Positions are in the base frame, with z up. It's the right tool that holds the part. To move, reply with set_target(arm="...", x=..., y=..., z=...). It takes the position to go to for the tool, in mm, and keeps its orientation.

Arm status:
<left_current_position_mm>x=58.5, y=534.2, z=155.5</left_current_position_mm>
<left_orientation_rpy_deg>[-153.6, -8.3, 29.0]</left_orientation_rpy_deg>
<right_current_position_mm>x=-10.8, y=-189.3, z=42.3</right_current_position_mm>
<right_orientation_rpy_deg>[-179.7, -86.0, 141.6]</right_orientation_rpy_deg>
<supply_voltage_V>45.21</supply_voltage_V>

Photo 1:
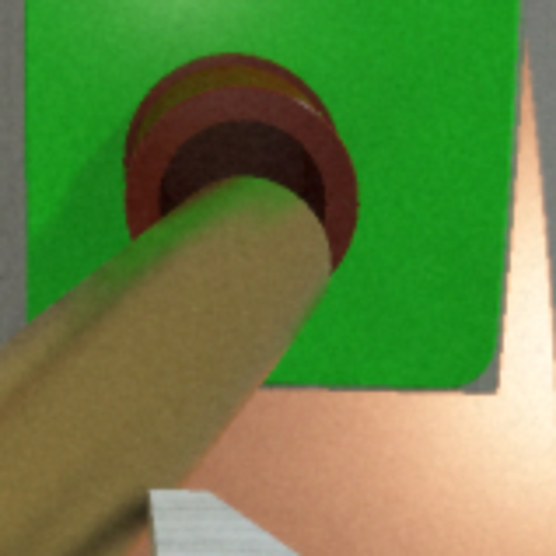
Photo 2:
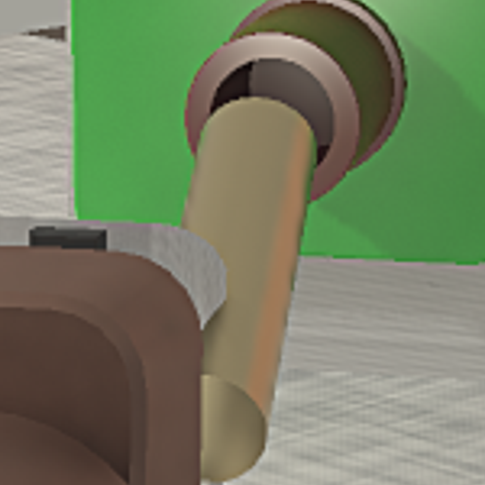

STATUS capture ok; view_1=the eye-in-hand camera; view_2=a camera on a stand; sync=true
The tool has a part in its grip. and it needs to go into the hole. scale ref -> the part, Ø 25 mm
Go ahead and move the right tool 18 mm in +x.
set_target(arm="right", x=7.2, y=-189.3, z=42.3)
